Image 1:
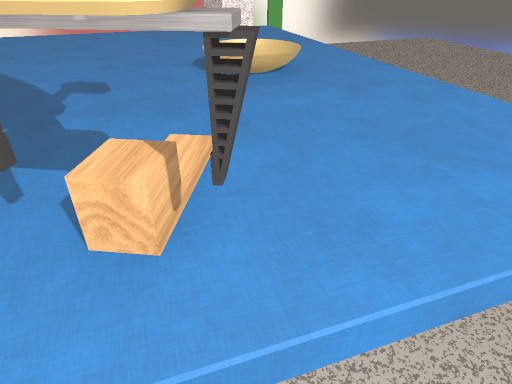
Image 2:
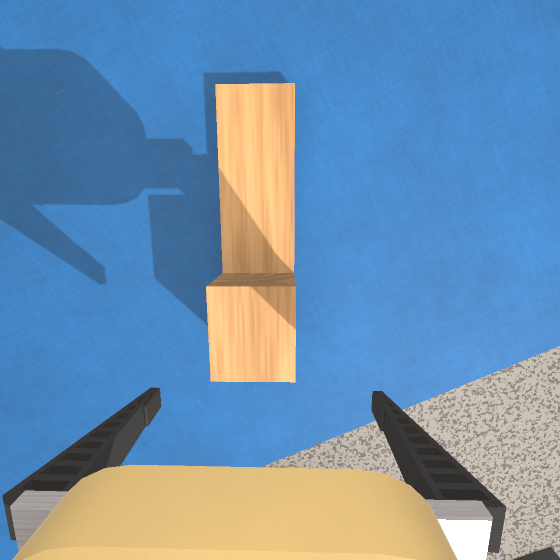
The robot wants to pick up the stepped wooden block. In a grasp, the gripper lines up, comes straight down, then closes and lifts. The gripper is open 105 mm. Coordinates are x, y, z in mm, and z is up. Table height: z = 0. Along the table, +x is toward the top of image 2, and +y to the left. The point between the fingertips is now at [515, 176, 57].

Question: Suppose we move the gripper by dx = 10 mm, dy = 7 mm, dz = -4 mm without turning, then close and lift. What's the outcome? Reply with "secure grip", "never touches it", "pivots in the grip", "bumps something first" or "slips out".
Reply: never touches it

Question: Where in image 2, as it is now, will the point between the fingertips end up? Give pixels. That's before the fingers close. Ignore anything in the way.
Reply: [252, 375]

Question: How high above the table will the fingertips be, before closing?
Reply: 53 mm

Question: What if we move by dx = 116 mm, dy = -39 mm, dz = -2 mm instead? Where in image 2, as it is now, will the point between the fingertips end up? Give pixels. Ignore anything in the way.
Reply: [353, 151]

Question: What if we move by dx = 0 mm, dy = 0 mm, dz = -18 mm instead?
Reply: [267, 380]

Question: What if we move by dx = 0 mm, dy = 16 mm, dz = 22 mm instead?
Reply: [224, 427]

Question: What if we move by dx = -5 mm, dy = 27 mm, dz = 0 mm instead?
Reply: [211, 406]

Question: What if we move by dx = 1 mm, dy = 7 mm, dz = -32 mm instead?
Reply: [258, 368]

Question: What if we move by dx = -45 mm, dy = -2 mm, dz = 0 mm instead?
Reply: [271, 476]

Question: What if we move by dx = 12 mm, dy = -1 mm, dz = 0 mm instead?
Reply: [267, 376]

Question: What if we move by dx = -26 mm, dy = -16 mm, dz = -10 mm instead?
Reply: [296, 432]
